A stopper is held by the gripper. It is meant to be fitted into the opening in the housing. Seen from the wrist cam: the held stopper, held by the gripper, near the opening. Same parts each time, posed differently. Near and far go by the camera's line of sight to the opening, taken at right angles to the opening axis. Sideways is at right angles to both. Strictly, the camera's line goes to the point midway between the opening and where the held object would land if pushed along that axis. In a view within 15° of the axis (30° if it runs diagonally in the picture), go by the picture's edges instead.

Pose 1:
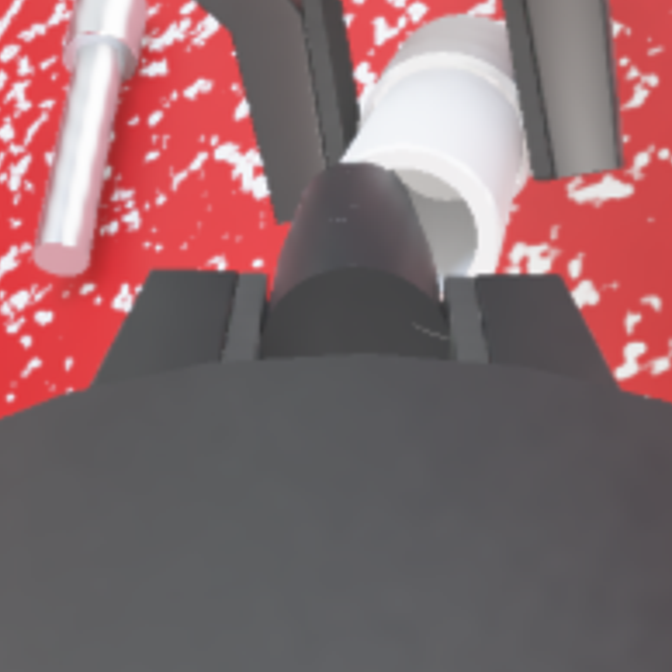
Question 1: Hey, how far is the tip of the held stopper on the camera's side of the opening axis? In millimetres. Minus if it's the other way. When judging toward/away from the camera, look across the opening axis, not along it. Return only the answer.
0.7
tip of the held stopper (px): (356, 213)
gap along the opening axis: 2.0 mm

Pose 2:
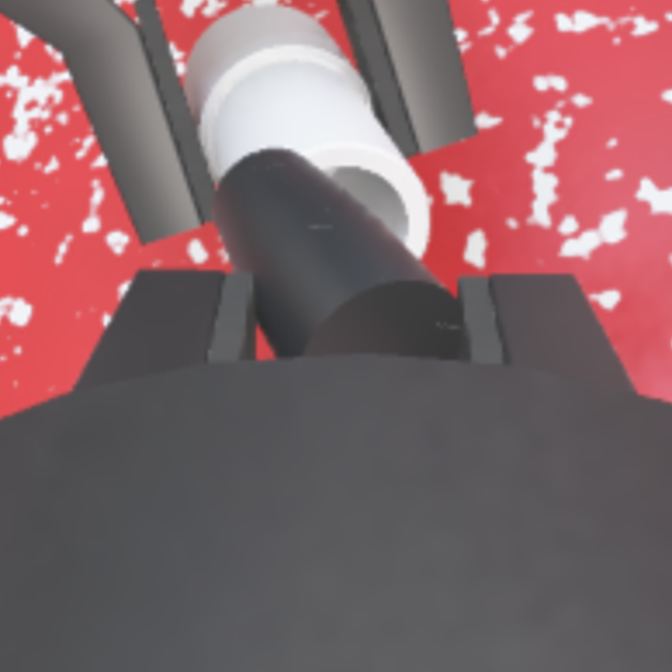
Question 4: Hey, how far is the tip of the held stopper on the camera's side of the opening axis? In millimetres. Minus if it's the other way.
7.1
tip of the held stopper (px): (266, 199)
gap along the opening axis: 1.3 mm
